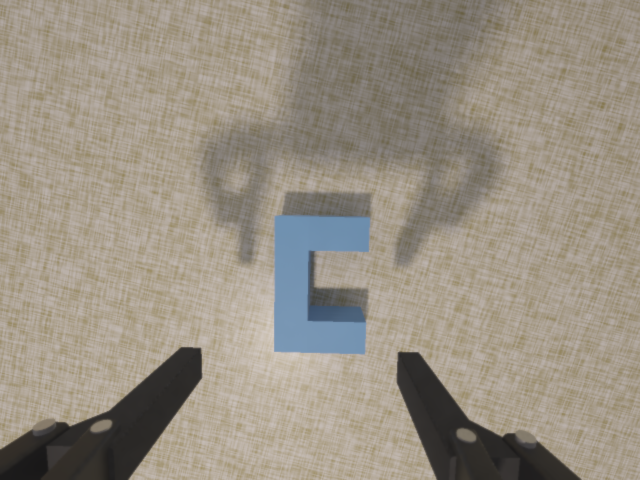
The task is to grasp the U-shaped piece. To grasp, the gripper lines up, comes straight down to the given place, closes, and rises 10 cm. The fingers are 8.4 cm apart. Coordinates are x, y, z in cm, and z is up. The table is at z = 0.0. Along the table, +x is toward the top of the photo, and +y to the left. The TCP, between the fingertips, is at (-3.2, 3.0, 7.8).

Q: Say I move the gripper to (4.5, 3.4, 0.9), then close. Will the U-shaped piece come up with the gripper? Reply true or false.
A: false
